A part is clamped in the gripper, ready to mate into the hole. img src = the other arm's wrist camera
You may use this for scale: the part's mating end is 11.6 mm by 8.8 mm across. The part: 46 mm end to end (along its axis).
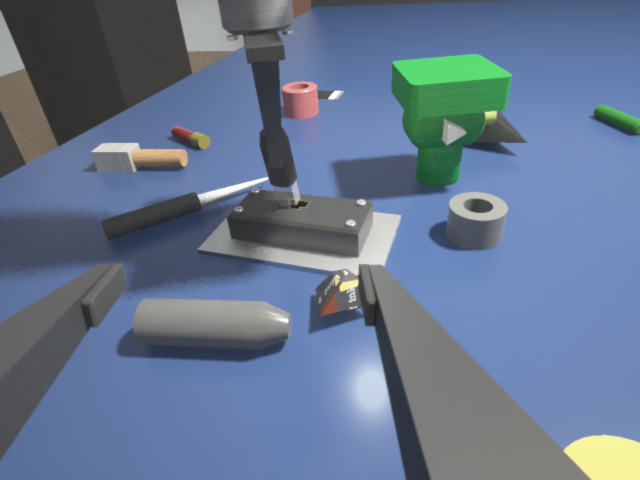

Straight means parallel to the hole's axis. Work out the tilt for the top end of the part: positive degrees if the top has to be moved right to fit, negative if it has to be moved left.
+6°
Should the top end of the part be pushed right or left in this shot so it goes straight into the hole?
Right.
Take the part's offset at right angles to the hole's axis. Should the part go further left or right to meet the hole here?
right
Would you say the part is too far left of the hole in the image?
Yes
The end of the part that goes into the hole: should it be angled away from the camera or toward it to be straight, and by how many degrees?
Toward the camera, 9°
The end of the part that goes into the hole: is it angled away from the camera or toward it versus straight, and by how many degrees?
Away from the camera, 9°
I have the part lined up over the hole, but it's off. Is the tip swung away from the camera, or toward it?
Away from the camera.
